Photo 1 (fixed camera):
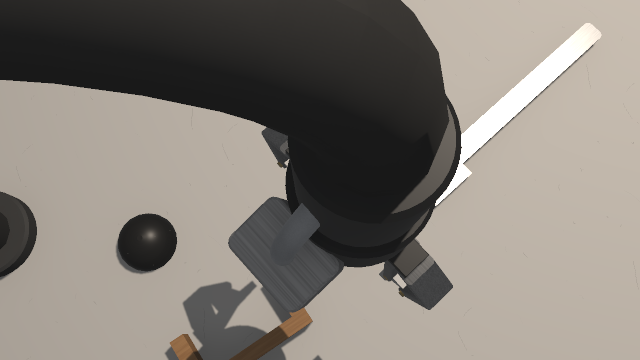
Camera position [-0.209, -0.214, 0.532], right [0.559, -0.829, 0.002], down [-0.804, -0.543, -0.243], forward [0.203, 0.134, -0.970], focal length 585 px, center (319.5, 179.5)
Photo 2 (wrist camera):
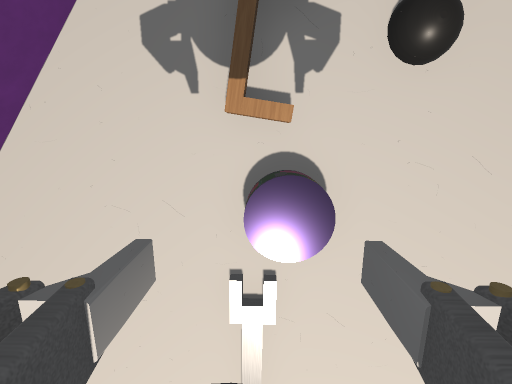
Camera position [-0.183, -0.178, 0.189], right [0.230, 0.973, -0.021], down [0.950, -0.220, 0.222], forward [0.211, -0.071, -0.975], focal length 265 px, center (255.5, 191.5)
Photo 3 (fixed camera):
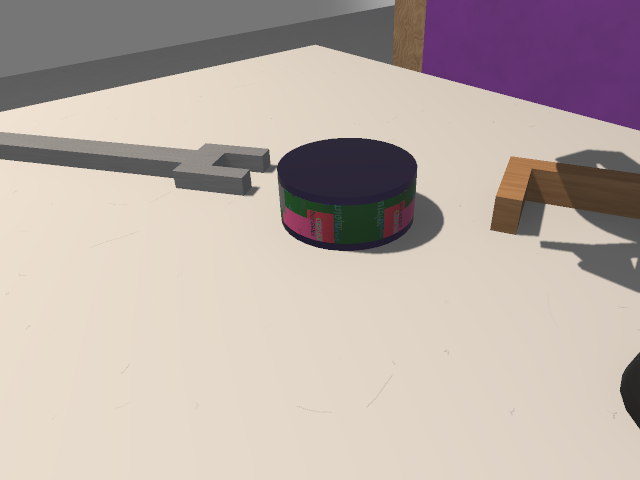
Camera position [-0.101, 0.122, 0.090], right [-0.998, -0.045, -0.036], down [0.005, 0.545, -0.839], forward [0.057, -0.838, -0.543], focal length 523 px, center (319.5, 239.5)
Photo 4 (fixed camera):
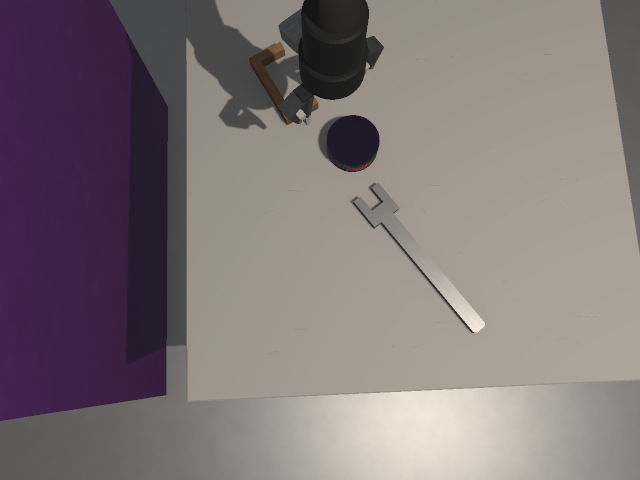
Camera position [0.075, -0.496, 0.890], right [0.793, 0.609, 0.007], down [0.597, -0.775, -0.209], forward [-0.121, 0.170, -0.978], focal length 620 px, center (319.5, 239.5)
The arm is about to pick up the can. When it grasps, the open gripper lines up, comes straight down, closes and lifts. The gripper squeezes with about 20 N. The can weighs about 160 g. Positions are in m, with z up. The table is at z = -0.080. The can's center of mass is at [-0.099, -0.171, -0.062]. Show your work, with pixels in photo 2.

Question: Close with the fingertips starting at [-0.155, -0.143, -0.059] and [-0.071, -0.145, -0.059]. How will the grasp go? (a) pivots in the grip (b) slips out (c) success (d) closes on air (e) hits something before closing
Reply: Open fingertips: [305, 152] and [319, 236]
Their height above the table: 0.021 m
Way in: a finger hits the can at [314, 250].
Answer: e
